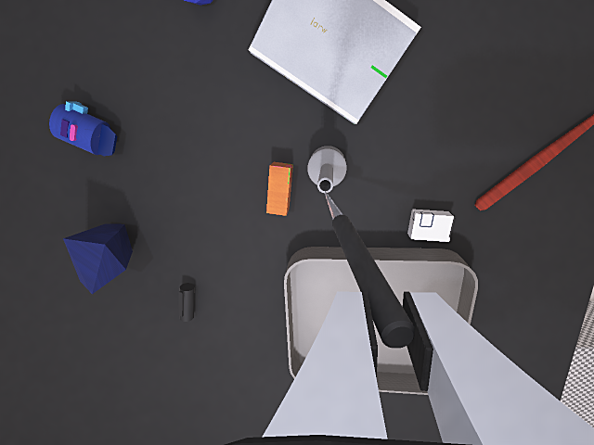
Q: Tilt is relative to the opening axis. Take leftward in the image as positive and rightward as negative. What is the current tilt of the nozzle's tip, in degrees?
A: 10°
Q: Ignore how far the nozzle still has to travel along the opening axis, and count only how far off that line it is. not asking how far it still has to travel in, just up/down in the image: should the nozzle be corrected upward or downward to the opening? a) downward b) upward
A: b
